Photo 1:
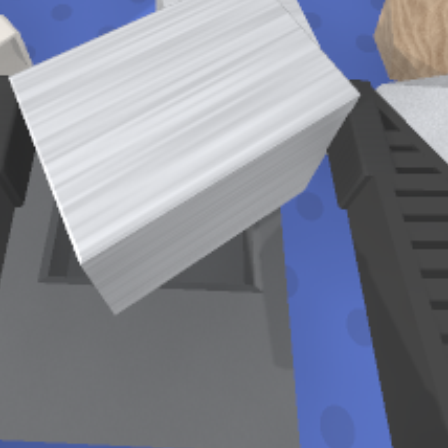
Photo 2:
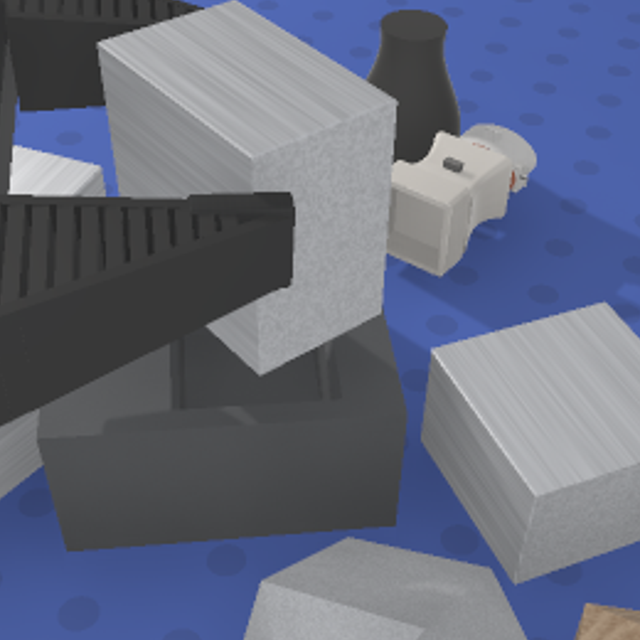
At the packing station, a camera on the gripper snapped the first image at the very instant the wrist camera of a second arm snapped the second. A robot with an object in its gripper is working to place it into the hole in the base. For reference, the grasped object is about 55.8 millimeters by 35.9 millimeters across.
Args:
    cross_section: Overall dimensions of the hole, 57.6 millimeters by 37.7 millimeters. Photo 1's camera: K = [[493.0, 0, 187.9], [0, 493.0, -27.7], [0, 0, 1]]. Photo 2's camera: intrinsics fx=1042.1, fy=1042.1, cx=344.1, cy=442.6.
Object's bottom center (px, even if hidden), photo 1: (181, 184)
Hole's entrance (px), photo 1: (156, 206)
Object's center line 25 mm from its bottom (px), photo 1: (182, 148)
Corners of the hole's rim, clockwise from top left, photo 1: (72, 141), (249, 148), (255, 284), (46, 274)
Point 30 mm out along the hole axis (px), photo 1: (152, 170)
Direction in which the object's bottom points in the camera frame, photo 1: [-0.02, 0.66, 0.75]
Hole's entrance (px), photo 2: (249, 322)
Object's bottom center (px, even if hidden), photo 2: (251, 284)
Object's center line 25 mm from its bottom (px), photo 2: (248, 197)
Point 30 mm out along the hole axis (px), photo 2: (245, 227)
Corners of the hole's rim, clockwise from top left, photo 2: (175, 259), (309, 252), (333, 393), (179, 403)
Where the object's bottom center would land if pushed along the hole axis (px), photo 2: (254, 340)
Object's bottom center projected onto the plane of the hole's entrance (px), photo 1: (181, 205)
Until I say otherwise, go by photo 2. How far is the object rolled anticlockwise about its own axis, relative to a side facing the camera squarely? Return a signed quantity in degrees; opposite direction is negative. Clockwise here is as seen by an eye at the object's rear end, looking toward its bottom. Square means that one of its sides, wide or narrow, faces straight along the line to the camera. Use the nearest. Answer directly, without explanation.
34
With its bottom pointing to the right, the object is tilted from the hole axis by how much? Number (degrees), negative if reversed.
0
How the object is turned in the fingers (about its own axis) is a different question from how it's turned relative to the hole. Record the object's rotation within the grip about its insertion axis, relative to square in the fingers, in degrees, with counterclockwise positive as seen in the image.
+30°
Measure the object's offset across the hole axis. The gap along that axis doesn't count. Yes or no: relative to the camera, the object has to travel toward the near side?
No
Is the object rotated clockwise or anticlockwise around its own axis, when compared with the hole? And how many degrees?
32° anticlockwise
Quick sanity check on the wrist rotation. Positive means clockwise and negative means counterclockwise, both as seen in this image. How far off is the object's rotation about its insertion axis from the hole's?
-32°
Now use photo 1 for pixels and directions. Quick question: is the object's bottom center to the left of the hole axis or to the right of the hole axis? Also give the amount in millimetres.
7.5 mm right
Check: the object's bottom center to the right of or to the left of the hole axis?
Right
